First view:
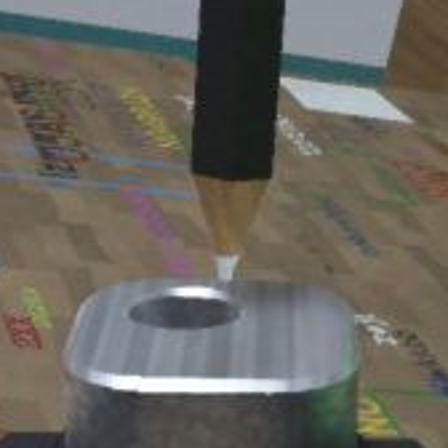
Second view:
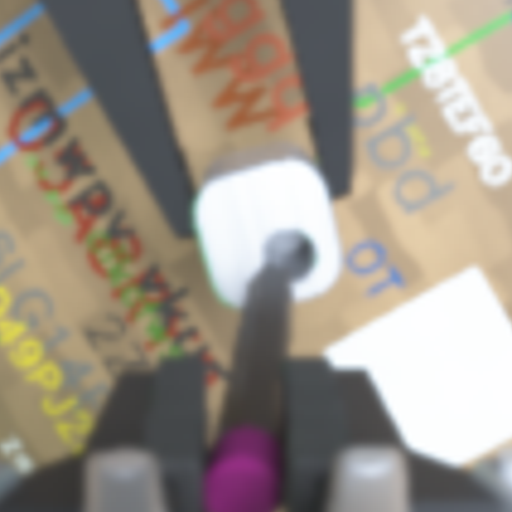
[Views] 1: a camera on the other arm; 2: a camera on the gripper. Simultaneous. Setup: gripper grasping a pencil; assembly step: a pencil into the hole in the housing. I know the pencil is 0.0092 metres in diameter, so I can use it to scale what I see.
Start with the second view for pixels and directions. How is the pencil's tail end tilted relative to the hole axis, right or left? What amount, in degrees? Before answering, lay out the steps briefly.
Leading end at (273, 271)
50 mm back along its center line: (263, 340)
If it were straight, that would be at (281, 340)
The difference has a component of 18.1 px left
At about 6.14 px/mm, that's 18.1 / 6.14 = 2.9 mm
Its tail end leans asin(2.9 / 50) = 3° that way, so its leading end points right
Answer: left, 3°

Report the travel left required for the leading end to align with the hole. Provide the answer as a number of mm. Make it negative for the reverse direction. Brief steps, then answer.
Leading end at (273, 271), hole at (289, 256)
Gap along the axis ≈ 2.5 mm
Pushed straight in, it lands at (273, 268)
Its miss has a component of 16.9 px left
Scale that way ≈ 4.84 px/mm
Offset = 16.9 / 4.84 = 3.5 mm
Answer: -3.5

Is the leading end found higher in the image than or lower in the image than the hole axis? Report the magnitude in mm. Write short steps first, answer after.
Leading end at (273, 271), hole at (289, 256)
Gap along the axis ≈ 2.5 mm
Pushed straight in, it lands at (273, 268)
Its miss has a component of 11.9 px down in the image
Scale that way ≈ 4.76 px/mm
Offset = 11.9 / 4.76 = 2.5 mm
Answer: lower, 2.5 mm

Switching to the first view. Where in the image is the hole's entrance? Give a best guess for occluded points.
(183, 307)

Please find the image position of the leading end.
(224, 279)

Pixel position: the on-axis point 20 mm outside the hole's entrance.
(183, 111)

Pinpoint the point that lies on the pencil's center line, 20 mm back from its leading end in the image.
(237, 83)

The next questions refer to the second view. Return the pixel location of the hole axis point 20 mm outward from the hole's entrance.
(294, 278)

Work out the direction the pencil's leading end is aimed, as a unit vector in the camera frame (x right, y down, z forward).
[0.05, -0.32, 0.95]

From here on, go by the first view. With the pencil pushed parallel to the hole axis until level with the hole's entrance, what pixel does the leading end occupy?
(224, 303)
